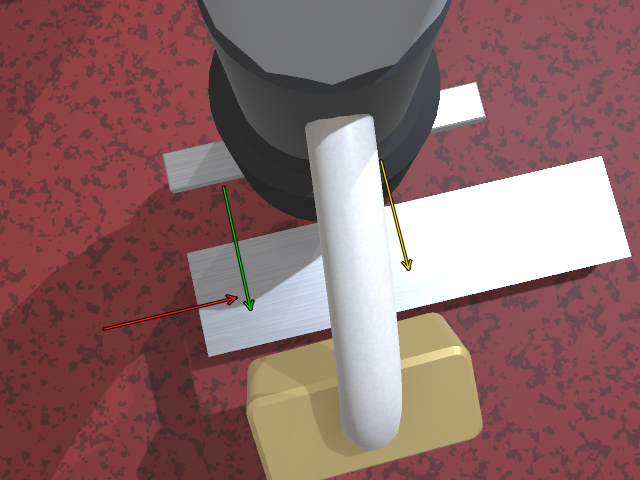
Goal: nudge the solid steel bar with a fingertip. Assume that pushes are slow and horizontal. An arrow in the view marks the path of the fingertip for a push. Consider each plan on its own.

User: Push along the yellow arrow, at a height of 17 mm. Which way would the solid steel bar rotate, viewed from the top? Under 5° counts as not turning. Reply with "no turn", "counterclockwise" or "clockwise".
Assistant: no turn

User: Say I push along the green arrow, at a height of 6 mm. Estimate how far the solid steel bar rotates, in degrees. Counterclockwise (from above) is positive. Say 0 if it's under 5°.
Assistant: 21
